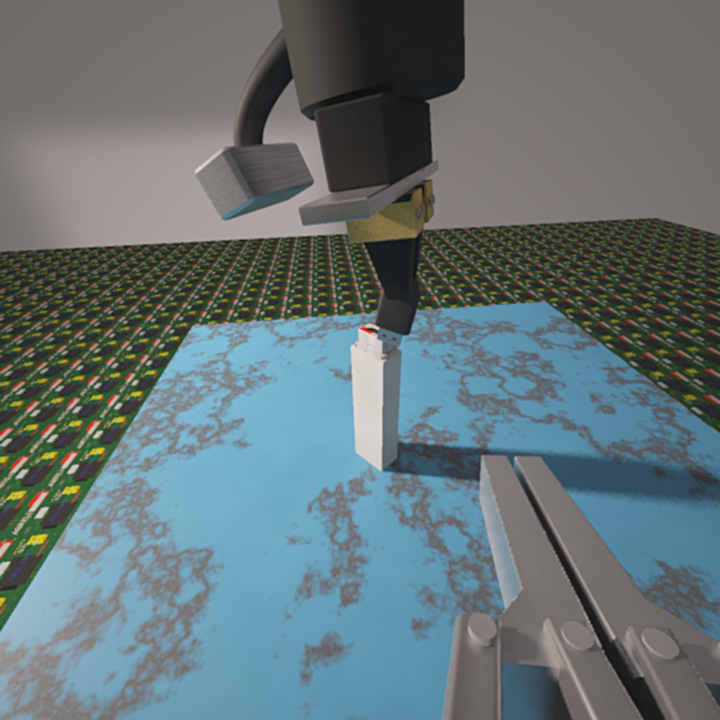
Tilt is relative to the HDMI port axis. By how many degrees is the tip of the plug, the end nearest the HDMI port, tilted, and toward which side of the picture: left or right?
11° to the left

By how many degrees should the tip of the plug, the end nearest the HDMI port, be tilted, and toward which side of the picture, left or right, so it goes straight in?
11° to the right

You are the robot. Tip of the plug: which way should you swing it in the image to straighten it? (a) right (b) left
a

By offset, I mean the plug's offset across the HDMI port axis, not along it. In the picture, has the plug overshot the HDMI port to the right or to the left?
It has overshot to the right.

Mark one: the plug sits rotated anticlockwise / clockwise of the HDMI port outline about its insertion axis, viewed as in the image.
anticlockwise

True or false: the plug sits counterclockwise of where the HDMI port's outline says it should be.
True.

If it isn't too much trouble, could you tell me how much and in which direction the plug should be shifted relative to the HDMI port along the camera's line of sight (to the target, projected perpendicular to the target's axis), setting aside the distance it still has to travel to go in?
14.9 mm away from the camera

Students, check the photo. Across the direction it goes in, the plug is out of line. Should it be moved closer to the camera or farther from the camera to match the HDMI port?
Farther

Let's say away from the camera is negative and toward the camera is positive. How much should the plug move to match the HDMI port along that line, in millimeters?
-14.9 mm
